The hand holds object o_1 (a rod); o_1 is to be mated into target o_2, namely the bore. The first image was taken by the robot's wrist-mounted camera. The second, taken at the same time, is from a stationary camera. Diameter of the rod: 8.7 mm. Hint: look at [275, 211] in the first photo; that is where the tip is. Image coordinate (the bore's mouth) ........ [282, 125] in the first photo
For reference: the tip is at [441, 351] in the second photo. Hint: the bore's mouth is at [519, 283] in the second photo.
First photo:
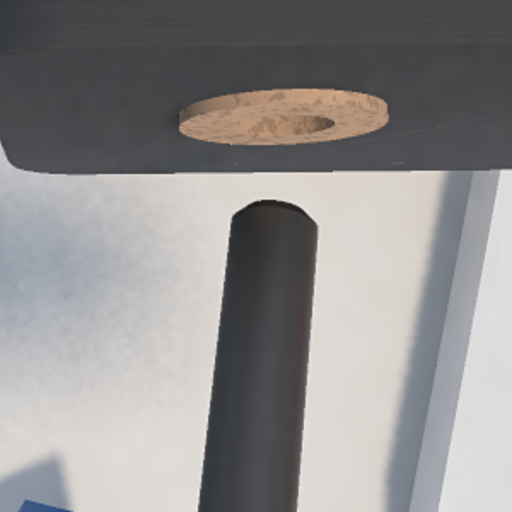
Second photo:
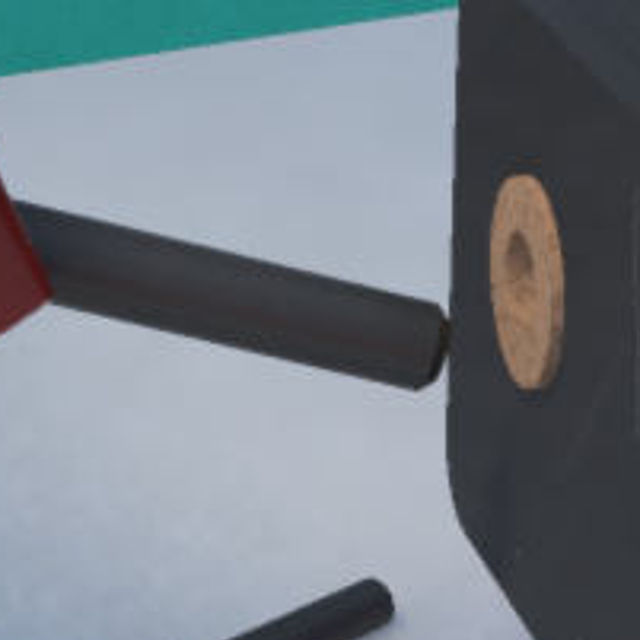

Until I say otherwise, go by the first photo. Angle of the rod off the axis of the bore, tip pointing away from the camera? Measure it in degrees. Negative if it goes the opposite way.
16
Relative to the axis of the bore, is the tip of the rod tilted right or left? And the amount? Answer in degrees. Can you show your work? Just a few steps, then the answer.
Tip at [275, 211]
20 mm back along its center line: [256, 410]
If it were straight, that would be at [286, 418]
The difference has a component of 28.5 px left
At about 10.68 px/mm, that's 28.5 / 10.68 = 2.7 mm
Its rear end leans asin(2.7 / 20) = 8° that way, so its tip points right
Answer: Right, 8°
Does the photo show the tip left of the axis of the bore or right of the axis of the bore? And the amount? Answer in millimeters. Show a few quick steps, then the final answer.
Tip at [275, 211], bore at [282, 125]
Gap along the axis ≈ 7.6 mm
Pushed straight in, it lands at [271, 138]
Its miss has a component of 11.0 px left
Scale that way ≈ 10.13 px/mm
Offset = 11.0 / 10.13 = 1.1 mm
Answer: Left, 1.1 mm
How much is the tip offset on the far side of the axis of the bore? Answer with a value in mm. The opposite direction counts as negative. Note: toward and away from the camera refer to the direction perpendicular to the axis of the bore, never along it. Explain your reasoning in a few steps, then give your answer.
The first photo: tip at [275, 211], bore at [282, 125]
The second photo: tip at [441, 351], bore at [519, 283]
Let g be the gap along the axis, d the offset away from the first photo's camera, and s the offset to the right in the first photo
s ≈ -1.1 mm
In the first photo it looks 8.7 mm out along the axis: 0.98 g + 0.2 d = 8.7
In the second photo it looks 5.9 mm across the axis (down is positive): 0.98 d + 0.22 s = 5.9
Solving: g = 7.6 mm, d = 6.3 mm
Answer: 6.3
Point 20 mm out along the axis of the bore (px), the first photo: [293, 336]
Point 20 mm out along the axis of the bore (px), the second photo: [316, 297]
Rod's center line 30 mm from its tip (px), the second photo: [135, 276]
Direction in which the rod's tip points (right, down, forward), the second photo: [0.95, 0.19, 0.25]
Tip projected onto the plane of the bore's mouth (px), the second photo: [516, 345]
